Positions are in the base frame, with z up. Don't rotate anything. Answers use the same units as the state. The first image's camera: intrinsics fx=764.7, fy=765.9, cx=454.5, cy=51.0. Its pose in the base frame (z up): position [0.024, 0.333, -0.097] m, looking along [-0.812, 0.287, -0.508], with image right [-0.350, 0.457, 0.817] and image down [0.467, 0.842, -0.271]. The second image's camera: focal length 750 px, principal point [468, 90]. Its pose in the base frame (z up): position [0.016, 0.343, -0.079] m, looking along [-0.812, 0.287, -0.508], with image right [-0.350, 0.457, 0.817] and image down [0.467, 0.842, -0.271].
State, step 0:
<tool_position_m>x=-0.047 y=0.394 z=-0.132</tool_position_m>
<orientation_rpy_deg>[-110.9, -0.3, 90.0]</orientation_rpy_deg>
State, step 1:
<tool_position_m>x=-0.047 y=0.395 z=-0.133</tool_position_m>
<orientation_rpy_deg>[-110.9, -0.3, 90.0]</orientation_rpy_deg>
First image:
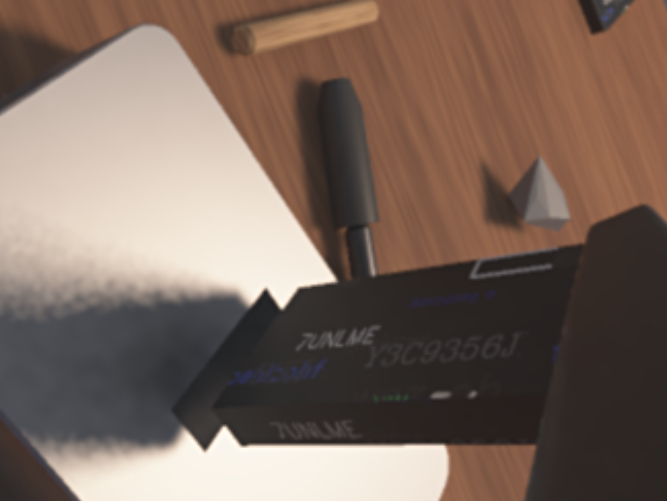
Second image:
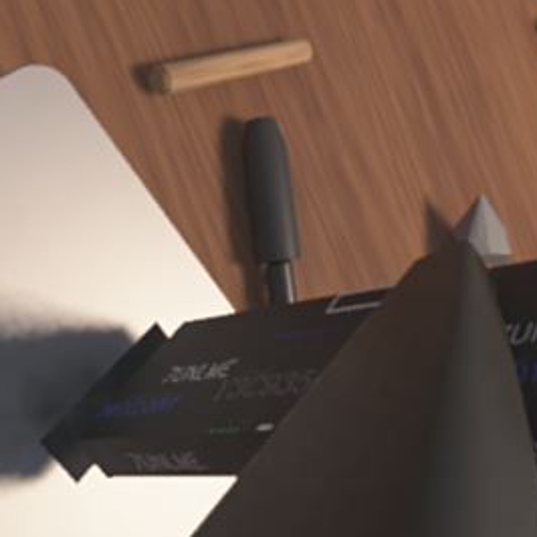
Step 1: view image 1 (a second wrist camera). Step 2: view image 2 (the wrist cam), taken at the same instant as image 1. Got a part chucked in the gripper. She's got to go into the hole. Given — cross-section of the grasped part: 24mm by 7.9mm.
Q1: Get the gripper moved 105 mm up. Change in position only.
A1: x=0.000 y=0.000 z=0.105

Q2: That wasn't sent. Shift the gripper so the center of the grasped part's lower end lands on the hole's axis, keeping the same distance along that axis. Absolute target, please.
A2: x=-0.047 y=0.395 z=-0.133

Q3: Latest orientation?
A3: [-110.9, -0.3, 90.0]
